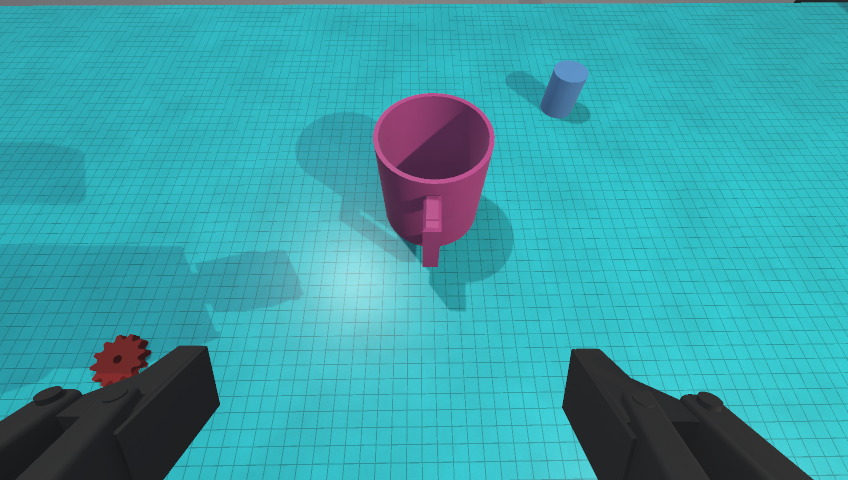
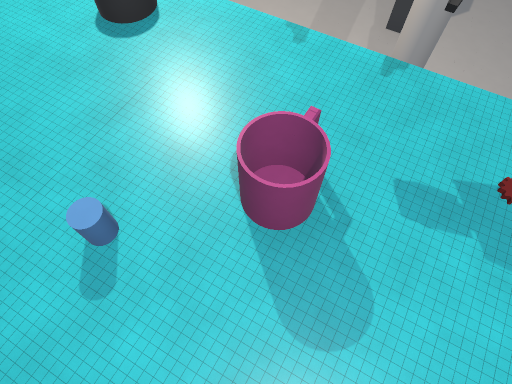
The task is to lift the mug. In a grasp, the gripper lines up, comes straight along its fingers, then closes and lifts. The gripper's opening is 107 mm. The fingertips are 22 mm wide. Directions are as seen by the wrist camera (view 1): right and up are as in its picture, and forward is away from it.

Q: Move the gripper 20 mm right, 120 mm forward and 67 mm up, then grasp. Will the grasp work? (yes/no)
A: yes

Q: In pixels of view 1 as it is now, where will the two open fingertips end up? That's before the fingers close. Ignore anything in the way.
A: (357, 201) and (519, 202)

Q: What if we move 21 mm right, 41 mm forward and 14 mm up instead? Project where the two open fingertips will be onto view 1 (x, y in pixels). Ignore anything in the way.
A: (323, 304) and (573, 306)

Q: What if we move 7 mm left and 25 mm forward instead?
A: (236, 349) and (518, 351)
